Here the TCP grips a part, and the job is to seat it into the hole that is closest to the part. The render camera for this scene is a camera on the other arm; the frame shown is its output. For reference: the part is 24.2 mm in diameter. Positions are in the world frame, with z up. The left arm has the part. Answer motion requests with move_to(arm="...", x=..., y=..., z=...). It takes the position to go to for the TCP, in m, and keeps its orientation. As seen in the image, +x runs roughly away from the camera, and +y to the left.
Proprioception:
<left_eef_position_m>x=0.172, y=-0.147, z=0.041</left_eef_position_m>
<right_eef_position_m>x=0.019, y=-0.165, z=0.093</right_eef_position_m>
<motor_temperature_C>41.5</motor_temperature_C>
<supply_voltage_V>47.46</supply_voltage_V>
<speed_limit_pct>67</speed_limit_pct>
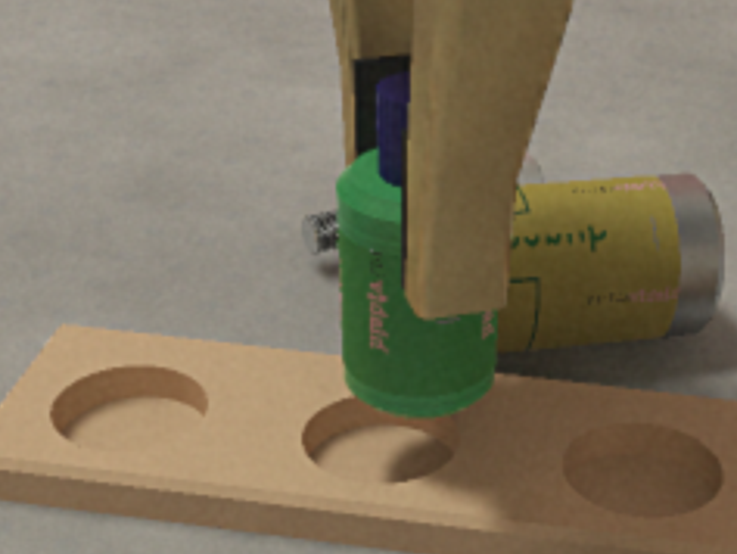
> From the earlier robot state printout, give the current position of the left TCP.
x=0.172, y=-0.147, z=0.041

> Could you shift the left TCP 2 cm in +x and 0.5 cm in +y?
move_to(arm="left", x=0.192, y=-0.142, z=0.041)

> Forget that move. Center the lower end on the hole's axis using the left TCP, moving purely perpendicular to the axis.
move_to(arm="left", x=0.170, y=-0.141, z=0.041)
